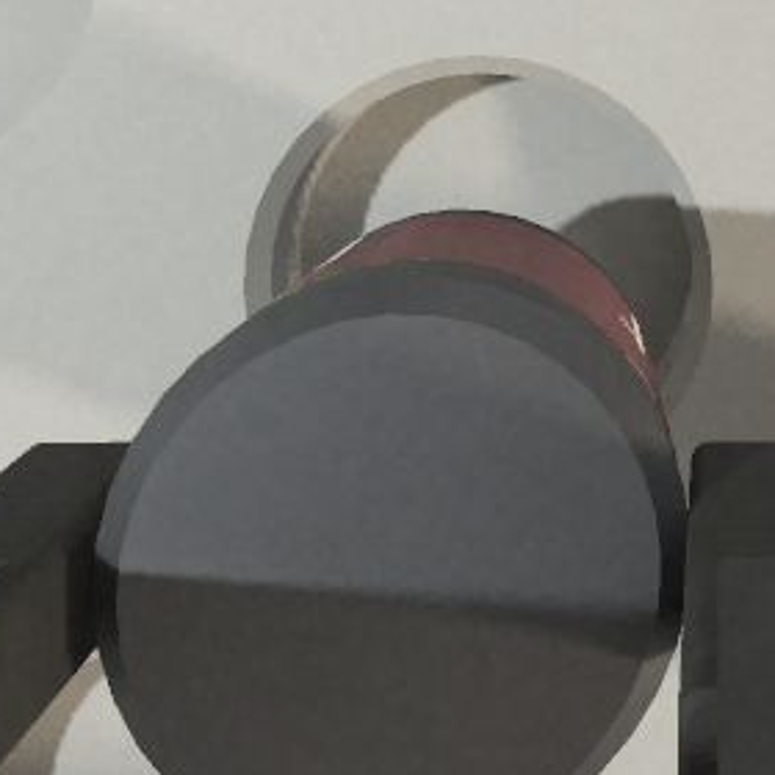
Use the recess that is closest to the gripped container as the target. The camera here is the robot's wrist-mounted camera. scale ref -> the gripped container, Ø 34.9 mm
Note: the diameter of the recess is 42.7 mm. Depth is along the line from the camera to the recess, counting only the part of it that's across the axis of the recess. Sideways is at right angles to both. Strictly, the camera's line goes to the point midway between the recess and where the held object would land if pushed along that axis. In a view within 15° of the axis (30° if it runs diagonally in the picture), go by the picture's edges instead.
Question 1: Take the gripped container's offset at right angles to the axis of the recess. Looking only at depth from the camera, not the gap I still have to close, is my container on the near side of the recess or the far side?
It's on the far side.

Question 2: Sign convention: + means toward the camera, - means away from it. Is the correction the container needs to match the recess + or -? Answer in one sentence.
The correction is +.

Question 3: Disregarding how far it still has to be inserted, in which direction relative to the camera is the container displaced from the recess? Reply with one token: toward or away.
away

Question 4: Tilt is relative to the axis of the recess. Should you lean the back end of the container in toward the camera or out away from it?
away

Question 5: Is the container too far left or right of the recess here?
right

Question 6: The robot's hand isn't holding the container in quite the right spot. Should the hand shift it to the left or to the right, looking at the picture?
It should shift it to the left.
